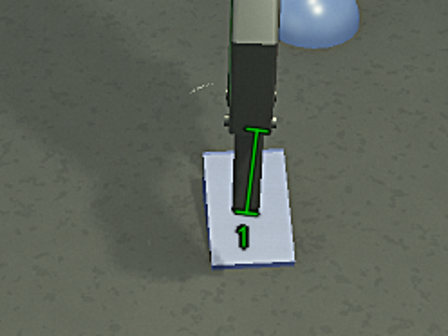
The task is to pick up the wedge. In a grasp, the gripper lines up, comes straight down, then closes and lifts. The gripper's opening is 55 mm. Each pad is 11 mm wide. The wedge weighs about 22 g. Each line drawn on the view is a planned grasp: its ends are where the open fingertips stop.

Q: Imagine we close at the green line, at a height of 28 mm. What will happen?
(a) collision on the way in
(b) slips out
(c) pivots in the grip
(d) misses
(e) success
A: d
